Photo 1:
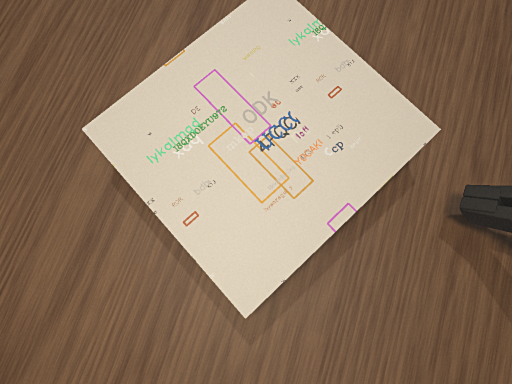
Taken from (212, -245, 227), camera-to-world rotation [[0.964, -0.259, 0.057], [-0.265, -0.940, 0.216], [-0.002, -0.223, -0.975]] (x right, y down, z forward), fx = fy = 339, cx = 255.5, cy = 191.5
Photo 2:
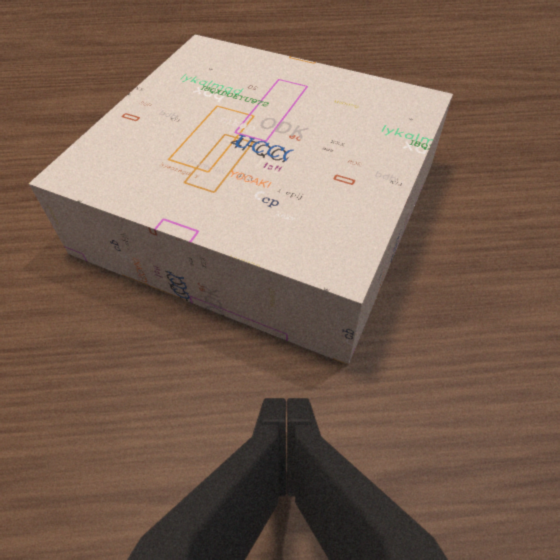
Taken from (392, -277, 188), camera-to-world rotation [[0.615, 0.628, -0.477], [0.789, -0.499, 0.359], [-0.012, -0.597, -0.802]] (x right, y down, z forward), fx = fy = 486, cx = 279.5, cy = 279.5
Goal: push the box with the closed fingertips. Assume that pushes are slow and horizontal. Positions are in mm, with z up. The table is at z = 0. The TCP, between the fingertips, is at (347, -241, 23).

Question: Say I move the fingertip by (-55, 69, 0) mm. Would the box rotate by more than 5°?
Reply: Yes.

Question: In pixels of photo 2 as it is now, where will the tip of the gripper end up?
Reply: (331, 242)

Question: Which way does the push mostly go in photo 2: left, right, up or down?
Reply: up
